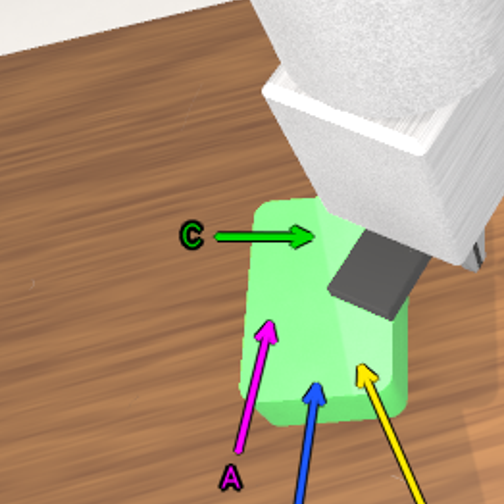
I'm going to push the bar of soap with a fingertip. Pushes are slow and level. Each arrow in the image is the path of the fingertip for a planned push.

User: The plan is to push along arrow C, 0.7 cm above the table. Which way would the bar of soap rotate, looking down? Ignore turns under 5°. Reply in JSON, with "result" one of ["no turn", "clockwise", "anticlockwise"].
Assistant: {"result": "clockwise"}
